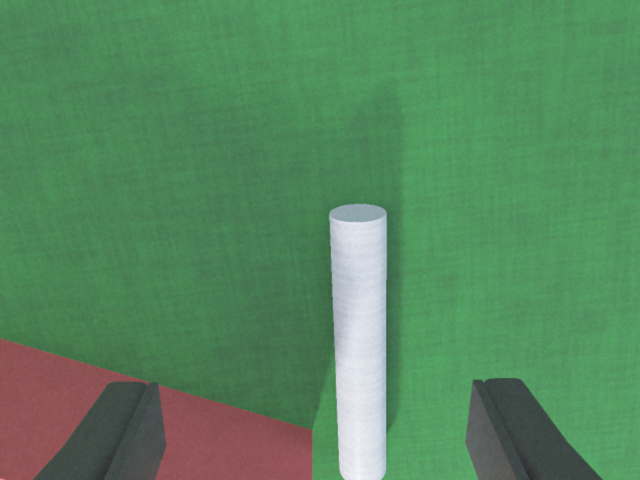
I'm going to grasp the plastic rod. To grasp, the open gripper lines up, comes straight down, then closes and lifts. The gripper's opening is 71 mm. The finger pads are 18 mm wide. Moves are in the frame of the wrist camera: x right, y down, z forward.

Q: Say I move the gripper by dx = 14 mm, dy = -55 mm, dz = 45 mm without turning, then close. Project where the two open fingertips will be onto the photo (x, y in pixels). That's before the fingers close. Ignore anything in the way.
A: [248, 194] and [472, 193]

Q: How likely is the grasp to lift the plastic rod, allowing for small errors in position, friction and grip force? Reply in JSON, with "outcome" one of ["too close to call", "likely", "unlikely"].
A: {"outcome": "likely"}

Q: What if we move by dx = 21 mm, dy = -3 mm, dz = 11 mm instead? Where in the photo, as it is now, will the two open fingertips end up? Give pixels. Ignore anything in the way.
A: [259, 386] and [539, 384]
